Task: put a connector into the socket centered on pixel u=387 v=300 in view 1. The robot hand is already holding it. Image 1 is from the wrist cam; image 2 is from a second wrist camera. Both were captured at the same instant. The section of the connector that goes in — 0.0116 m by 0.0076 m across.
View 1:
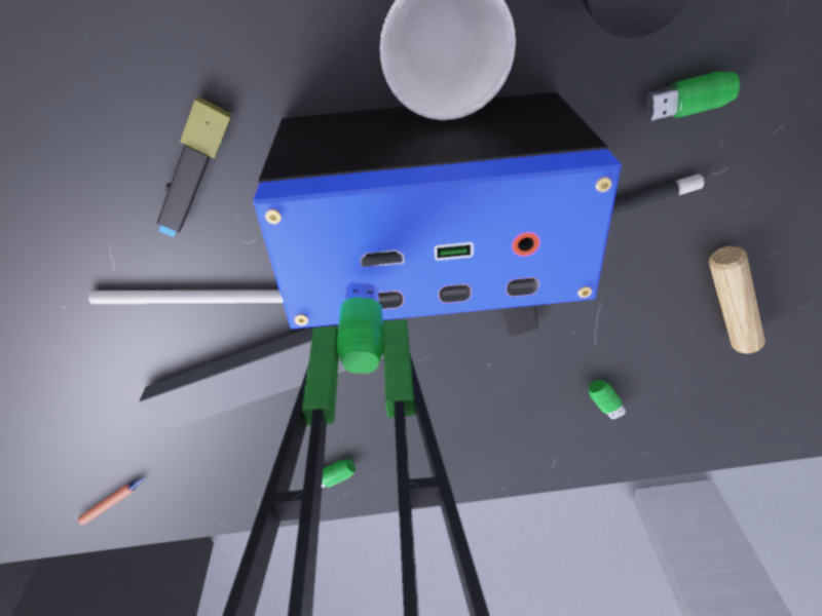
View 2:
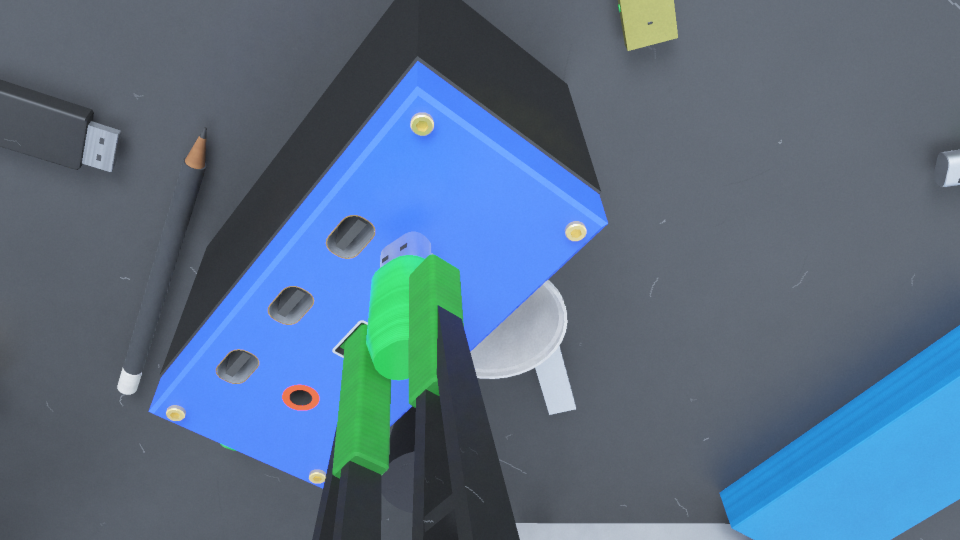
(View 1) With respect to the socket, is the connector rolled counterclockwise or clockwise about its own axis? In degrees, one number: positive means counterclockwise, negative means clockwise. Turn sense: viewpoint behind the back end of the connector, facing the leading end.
-14
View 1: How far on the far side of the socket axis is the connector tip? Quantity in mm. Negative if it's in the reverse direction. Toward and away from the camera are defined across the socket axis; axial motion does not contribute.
-8.8
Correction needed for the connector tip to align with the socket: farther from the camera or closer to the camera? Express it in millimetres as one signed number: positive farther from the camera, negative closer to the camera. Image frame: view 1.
+8.8
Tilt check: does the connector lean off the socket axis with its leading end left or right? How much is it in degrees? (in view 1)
0°
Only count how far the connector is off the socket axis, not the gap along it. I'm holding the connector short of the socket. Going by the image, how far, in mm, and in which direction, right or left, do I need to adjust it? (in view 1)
9.2 mm, right
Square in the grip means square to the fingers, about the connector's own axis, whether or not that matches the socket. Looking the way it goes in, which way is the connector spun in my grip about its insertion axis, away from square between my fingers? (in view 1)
Clockwise
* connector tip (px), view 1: (361, 291)
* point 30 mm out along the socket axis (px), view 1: (389, 356)
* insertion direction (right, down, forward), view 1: [-0.06, -0.63, 0.78]
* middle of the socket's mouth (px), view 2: (350, 237)
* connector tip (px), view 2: (406, 250)
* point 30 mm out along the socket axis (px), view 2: (339, 323)
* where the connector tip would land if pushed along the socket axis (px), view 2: (406, 235)
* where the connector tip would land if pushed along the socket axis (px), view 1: (361, 281)
